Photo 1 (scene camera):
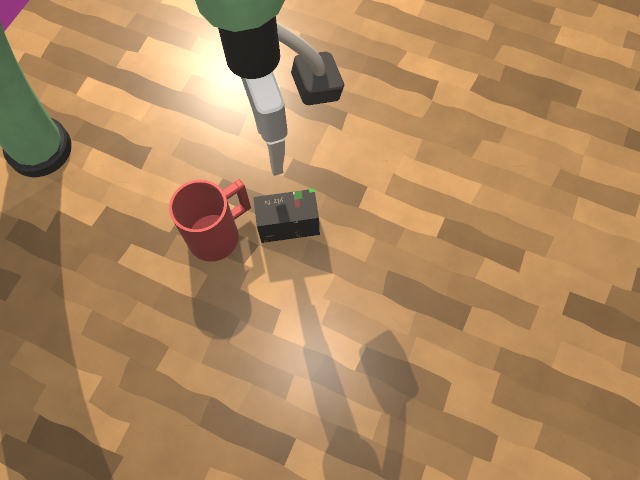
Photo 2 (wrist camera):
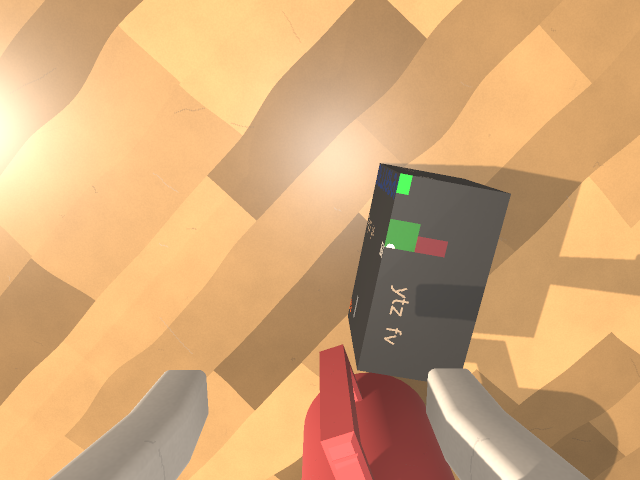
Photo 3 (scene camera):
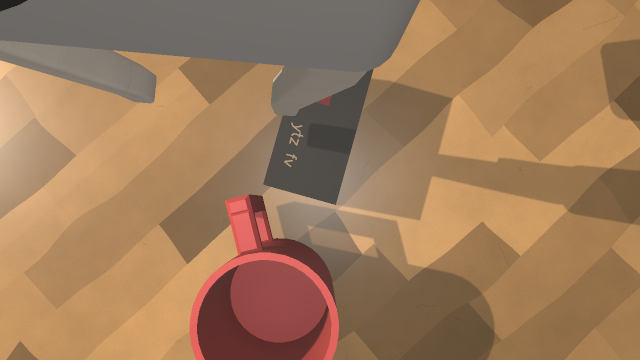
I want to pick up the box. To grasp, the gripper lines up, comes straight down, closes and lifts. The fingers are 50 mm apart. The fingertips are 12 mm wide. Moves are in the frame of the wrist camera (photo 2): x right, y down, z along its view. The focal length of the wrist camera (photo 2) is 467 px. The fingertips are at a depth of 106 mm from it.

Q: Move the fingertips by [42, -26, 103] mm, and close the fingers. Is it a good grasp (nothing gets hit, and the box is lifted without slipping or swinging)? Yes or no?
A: Yes
